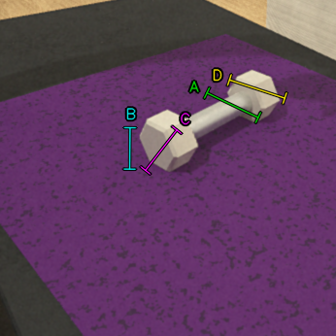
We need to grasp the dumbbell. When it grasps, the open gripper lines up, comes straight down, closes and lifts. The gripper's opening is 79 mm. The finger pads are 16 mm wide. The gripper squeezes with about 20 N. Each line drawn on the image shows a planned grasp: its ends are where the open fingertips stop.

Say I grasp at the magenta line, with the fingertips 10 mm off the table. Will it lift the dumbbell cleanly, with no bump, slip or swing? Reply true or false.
false
